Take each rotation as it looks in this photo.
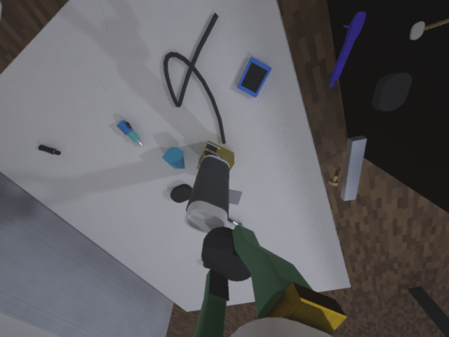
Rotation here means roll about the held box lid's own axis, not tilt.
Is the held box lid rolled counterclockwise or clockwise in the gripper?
clockwise

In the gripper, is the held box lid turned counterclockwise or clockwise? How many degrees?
clockwise, 11°
